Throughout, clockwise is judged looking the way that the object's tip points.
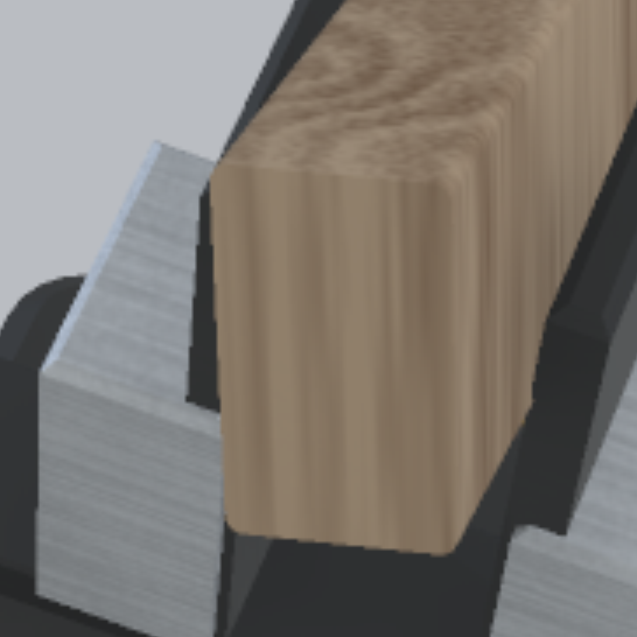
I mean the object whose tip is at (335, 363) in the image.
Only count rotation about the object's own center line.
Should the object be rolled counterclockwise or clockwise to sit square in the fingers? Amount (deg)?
15.4° counterclockwise
